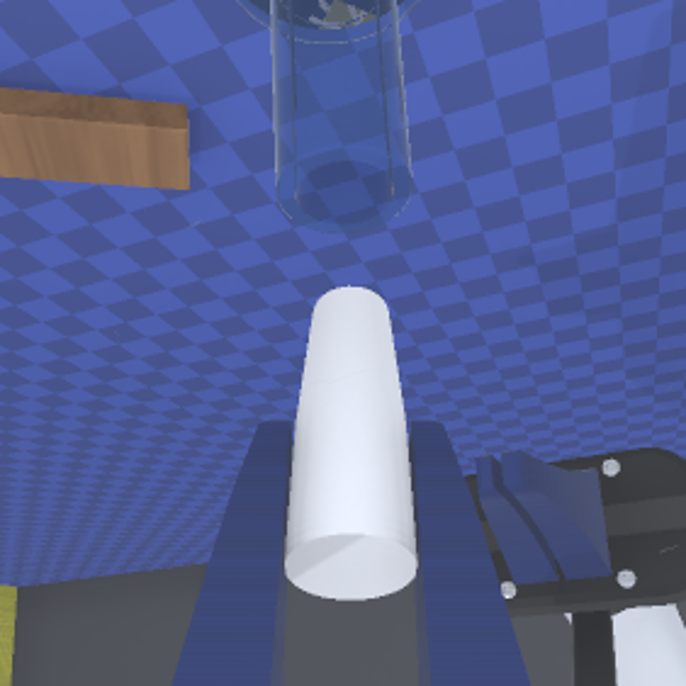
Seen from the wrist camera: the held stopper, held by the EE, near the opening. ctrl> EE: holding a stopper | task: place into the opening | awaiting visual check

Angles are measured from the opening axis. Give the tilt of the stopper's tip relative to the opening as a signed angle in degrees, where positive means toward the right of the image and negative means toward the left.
+2°
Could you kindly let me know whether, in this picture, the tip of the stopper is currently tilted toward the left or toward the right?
The tip is tilted toward the right.
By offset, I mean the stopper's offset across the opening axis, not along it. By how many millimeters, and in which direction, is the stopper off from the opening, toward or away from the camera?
2.0 mm away from the camera
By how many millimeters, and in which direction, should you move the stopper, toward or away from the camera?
2.0 mm toward the camera
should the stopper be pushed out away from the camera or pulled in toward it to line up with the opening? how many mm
pulled in toward the camera, 2.0 mm
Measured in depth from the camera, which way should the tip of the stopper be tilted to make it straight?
Toward the camera
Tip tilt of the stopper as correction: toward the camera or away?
As correction, the tip should be tilted 20° toward the camera.
